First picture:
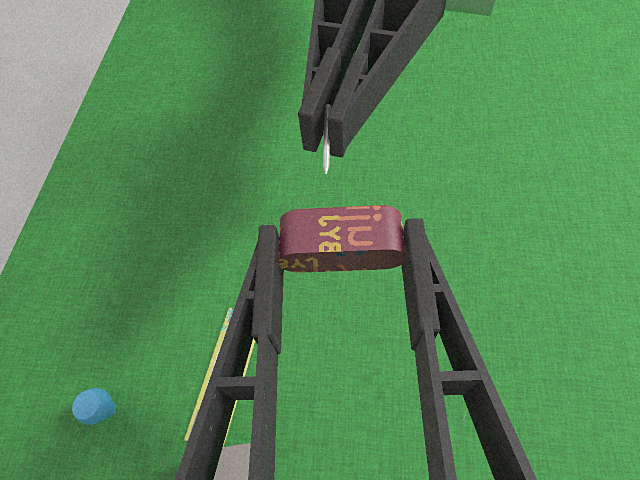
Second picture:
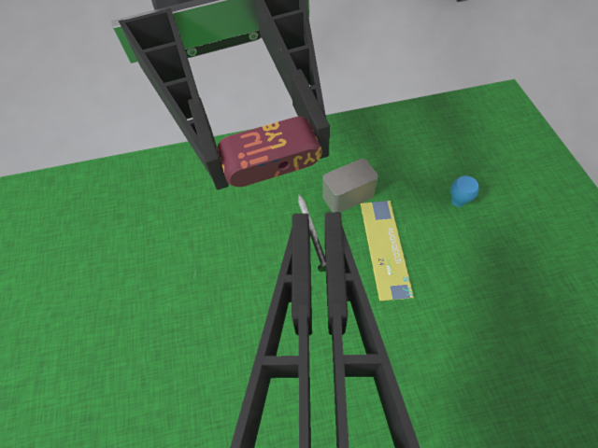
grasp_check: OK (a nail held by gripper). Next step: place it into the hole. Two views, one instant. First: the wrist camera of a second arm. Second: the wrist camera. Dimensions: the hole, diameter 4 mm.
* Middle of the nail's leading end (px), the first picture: (326, 174)
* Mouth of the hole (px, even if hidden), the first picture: (329, 216)
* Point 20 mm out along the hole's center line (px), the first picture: (328, 166)
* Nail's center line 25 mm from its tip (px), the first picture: (327, 118)
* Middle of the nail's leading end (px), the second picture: (298, 194)
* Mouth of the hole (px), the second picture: (283, 165)
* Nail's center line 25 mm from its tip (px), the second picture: (321, 255)
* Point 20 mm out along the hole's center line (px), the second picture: (301, 208)
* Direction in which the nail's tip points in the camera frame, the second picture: [-0.29, -0.83, 0.48]
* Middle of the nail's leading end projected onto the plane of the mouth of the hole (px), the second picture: (285, 162)
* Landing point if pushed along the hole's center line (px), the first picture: (327, 213)

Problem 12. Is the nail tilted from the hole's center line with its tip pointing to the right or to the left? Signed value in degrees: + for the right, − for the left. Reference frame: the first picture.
-2

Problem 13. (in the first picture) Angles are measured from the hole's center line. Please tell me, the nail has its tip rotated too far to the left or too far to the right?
Too far to the left.

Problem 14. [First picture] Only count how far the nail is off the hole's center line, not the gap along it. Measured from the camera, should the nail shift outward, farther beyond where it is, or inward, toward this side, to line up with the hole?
Outward

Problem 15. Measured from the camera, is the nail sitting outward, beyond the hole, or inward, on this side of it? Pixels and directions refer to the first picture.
Inward

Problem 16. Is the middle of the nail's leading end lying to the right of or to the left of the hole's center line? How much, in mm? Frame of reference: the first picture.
Left, 1 mm

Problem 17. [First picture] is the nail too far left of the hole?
yes

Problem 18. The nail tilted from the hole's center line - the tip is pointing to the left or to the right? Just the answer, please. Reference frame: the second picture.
Right

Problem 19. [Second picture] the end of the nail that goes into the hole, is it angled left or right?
right

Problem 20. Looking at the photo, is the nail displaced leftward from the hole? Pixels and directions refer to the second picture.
No

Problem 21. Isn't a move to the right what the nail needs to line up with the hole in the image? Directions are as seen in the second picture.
No
